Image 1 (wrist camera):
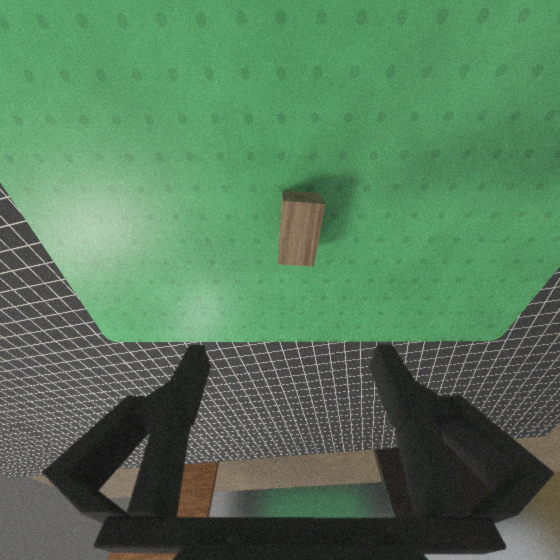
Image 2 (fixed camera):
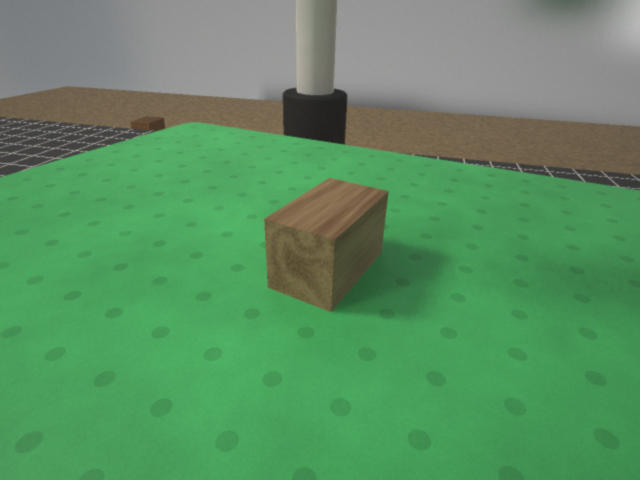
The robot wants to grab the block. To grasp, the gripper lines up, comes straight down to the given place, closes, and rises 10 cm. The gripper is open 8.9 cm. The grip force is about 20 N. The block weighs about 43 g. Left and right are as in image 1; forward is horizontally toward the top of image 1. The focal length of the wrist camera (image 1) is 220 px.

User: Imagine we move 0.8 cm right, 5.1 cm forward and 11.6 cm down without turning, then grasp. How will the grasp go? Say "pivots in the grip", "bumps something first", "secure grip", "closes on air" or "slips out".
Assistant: secure grip

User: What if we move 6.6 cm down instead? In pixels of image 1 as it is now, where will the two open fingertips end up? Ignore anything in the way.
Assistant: [230, 284] and [343, 284]

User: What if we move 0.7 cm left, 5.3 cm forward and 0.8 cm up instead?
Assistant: [158, 287] and [396, 286]

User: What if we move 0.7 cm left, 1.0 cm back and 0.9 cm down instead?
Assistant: [203, 354] and [351, 353]

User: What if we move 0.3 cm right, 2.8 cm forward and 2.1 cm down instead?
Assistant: [214, 292] and [377, 291]

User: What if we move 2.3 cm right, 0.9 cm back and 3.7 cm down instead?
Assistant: [256, 319] and [383, 319]

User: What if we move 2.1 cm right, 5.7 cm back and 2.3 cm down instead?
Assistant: [257, 377] and [372, 376]

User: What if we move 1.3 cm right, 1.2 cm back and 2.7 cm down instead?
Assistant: [241, 333] and [373, 332]

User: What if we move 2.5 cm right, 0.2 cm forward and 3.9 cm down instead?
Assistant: [259, 306] and [389, 305]
